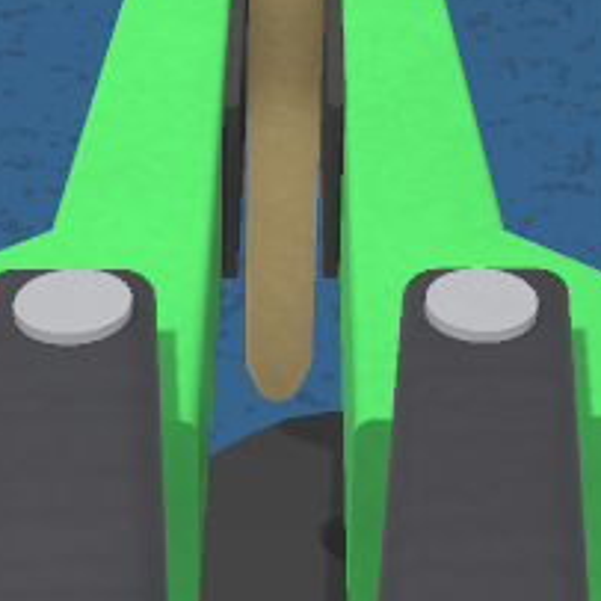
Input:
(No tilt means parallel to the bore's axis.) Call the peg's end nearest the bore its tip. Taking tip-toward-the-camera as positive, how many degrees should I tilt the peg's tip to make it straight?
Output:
15 degrees
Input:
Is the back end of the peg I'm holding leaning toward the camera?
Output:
Yes.
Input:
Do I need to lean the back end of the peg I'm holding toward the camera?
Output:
No.
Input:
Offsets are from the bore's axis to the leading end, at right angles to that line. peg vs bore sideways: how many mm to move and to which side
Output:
6 mm, right
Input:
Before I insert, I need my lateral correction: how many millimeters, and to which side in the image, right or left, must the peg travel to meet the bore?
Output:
6 mm, right
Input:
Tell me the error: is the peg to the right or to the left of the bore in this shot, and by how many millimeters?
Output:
To the left, 6 millimeters
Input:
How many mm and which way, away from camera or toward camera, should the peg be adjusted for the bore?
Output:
12 mm toward the camera.
